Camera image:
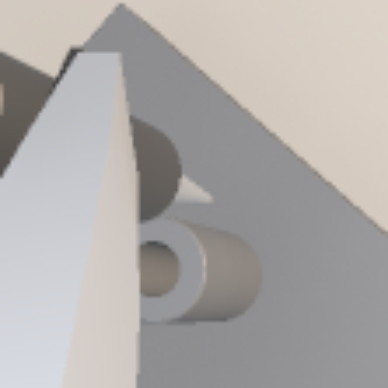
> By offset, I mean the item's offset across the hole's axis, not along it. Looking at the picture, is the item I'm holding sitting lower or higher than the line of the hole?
higher
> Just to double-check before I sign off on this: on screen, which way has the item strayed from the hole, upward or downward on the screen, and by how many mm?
Upward, 10.3 mm
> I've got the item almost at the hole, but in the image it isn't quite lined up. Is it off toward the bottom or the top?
top
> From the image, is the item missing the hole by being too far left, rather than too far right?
No
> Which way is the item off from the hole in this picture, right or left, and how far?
Right, 8.1 mm
